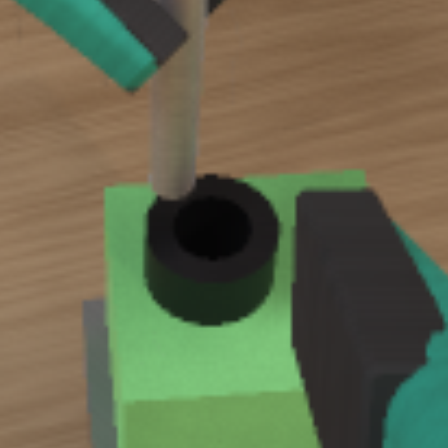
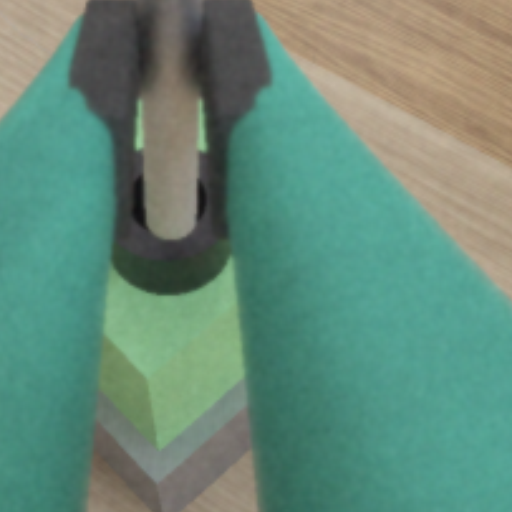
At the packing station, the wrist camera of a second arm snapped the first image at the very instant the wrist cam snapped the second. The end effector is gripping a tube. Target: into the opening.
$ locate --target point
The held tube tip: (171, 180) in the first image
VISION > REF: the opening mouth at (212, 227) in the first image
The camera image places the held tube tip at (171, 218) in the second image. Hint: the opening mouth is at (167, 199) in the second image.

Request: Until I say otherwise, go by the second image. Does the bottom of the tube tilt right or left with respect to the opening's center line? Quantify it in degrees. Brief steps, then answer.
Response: Bottom at (171, 218)
30 mm back along its center line: (170, 98)
If it were straight, that would be at (163, 103)
The difference has a component of 6.8 px right
At about 7.46 px/mm, that's 6.8 / 7.46 = 0.9 mm
Its upper end leans asin(0.9 / 30) = 2° that way, so its bottom points left
=> 2 degrees left

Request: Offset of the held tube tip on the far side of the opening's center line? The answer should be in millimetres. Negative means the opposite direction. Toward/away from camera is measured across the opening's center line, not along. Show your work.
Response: The second image: bottom at (171, 218), opening at (167, 199)
The first image: bottom at (171, 180), opening at (212, 227)
Let g be the gap along the axis, d the offset away from the second image's camera, and s the offset to the right in the second image
s ≈ 0.5 mm
In the second image it looks -3.0 mm out along the axis: 0.53 g + 0.85 d = -3.0
In the first image it looks 7.6 mm out along the axis: 0.6 g - 0.39 d - 0.7 s = 7.6
Solving: g = 7.8 mm, d = -8.4 mm
=> -8.4
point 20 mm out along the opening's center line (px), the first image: (217, 154)
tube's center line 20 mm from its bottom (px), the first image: (175, 106)
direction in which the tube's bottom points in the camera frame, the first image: [0.01, 0.51, 0.86]
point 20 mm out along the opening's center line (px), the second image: (162, 131)
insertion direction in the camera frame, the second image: [0.05, 0.63, 0.77]
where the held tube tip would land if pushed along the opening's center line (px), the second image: (172, 241)
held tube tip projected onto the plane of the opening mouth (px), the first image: (170, 208)

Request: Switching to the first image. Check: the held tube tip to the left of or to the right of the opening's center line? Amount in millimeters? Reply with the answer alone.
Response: 7.5 mm left

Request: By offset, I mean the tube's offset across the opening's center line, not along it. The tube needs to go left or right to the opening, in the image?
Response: Right

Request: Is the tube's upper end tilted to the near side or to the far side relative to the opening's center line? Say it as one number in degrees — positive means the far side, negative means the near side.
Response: -2

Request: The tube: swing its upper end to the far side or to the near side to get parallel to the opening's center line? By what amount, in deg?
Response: 2 degrees to the far side
